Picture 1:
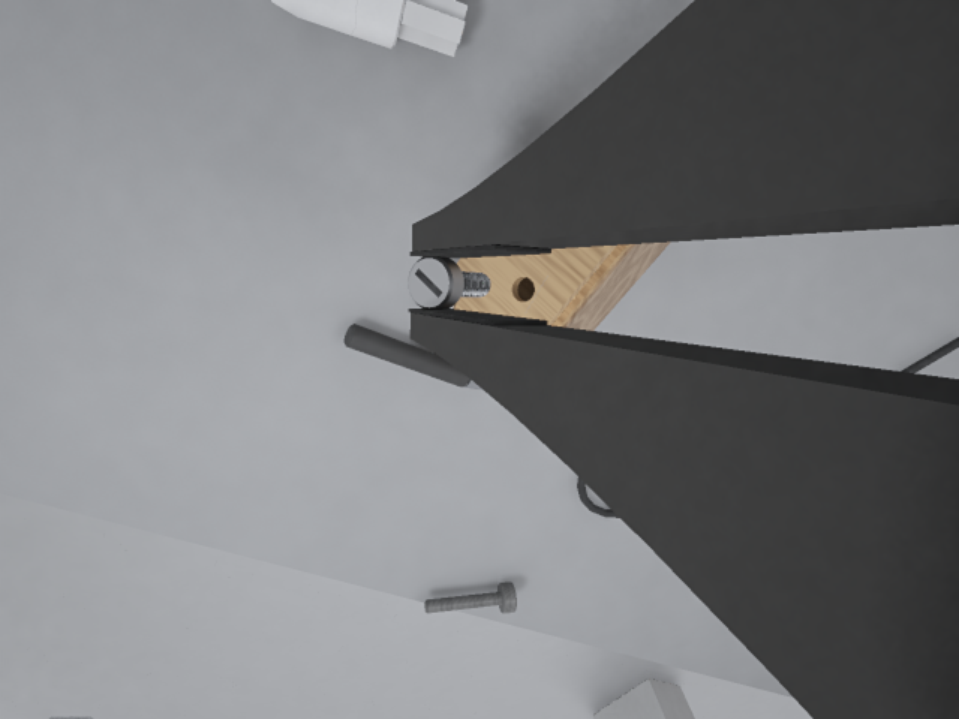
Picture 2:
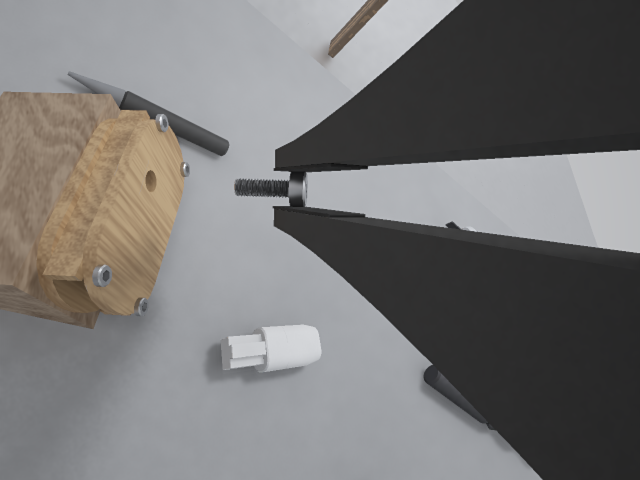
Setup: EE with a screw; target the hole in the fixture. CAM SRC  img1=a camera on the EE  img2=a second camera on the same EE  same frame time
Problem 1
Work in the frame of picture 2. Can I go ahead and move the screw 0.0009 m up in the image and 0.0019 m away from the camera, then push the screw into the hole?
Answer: Yes. It's already straight, so go ahead.
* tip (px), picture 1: (480, 284)
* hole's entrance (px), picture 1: (523, 289)
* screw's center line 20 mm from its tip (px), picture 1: (435, 283)
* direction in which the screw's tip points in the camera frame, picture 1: [0.48, -0.10, 0.87]
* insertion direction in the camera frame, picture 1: [0.48, -0.10, 0.87]
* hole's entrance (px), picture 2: (151, 181)
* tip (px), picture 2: (236, 187)
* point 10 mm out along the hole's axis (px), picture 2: (180, 182)
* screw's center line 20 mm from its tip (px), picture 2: (297, 189)
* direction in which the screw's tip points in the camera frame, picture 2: [-1.00, -0.04, 0.05]
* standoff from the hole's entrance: 0.0294 m
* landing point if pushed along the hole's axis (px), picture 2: (148, 183)
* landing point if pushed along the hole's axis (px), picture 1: (529, 286)
